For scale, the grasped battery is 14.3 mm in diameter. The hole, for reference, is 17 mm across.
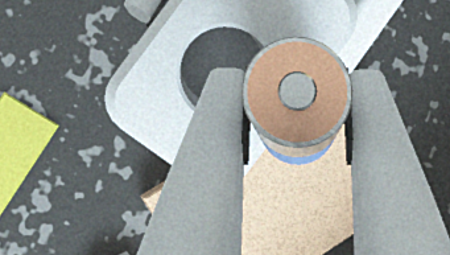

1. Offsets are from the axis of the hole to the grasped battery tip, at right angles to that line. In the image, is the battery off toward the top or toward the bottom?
Bottom
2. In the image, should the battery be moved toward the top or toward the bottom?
Top
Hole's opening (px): [227, 74]
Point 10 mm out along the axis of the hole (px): [230, 80]
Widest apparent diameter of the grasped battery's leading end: 77 px
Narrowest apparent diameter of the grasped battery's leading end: 76 px
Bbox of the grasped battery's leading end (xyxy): [259, 88, 335, 164]
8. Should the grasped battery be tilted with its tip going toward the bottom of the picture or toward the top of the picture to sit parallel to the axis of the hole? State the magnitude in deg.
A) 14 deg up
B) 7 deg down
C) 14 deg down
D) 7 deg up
A
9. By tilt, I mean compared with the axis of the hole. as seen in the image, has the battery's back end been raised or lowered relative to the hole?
it's been raised.
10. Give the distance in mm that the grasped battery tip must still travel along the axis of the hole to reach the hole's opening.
Hard to tell when looking along the axis: probably 0 to 14 mm. A look from the side would help.
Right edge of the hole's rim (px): [273, 73]
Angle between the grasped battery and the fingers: 49 deg
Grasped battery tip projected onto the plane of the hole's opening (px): [295, 124]
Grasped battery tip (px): [297, 126]
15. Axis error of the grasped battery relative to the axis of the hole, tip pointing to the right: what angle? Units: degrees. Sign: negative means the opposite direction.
7
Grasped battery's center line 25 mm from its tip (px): [297, 112]
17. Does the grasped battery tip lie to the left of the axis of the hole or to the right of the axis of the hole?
Right
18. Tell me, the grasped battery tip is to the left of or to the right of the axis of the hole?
Right
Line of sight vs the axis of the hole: 6 deg
